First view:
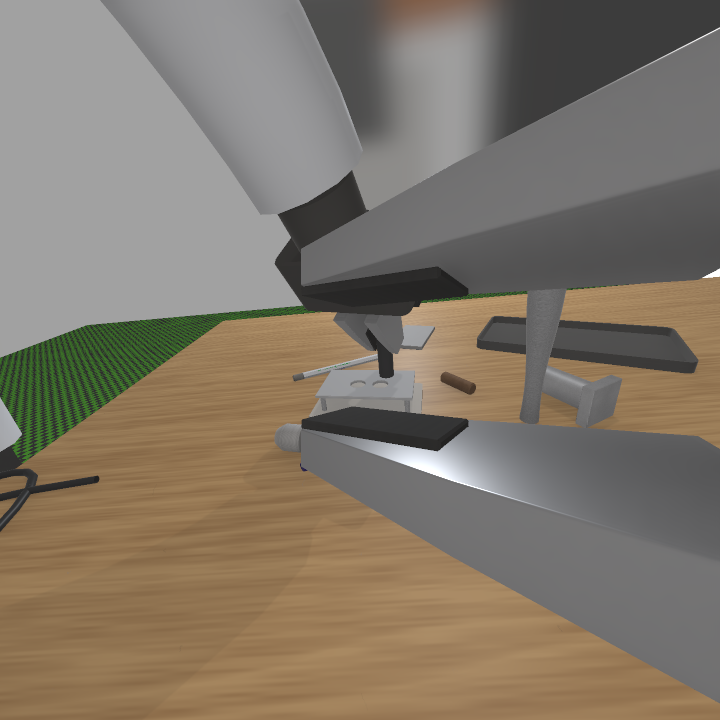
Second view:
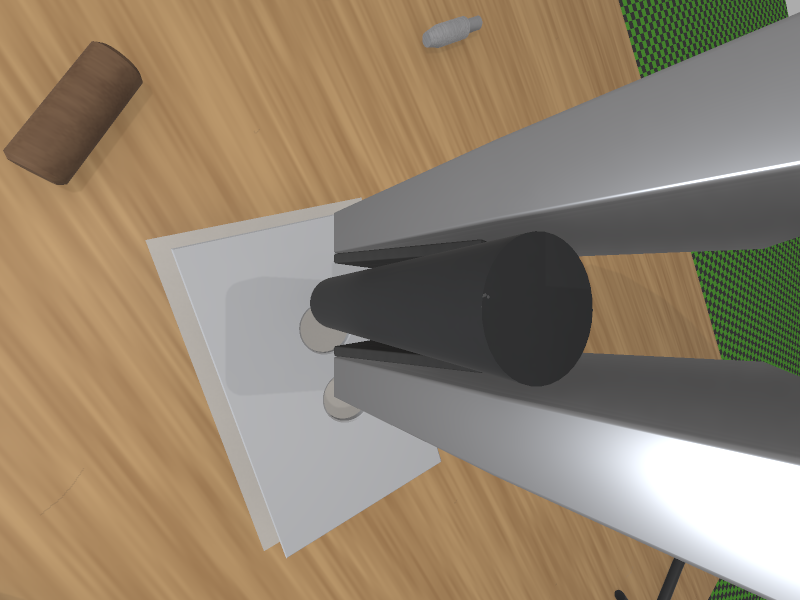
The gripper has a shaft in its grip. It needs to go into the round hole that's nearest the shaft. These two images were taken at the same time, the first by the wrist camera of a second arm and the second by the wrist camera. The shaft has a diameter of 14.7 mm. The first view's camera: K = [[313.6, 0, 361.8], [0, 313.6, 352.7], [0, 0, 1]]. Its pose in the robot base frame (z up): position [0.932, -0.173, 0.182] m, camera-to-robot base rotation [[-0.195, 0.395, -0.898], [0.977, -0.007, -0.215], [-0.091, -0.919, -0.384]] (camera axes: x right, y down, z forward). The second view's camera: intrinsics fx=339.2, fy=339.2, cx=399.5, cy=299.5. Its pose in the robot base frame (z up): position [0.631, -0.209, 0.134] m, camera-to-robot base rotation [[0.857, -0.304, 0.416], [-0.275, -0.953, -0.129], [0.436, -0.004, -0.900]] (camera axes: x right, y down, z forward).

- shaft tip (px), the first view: [386, 374]
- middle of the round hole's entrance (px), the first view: [380, 384]
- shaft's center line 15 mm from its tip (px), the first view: [385, 361]
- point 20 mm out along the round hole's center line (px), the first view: [378, 366]
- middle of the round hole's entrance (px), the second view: [326, 327]
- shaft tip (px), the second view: [336, 302]
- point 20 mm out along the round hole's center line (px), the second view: [344, 333]
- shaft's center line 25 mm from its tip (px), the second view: [367, 303]
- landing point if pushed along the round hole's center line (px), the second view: [326, 302]
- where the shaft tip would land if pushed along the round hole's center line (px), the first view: [387, 385]
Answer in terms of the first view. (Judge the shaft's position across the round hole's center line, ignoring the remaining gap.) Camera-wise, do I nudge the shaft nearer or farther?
farther
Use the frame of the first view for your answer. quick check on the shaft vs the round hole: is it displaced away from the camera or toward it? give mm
toward the camera, 4 mm
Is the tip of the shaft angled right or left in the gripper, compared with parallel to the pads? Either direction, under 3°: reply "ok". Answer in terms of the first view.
ok
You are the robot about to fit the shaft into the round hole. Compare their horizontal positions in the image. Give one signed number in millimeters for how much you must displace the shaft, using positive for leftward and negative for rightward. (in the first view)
+7 mm
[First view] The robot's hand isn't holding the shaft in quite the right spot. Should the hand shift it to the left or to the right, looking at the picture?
It should shift it to the left.
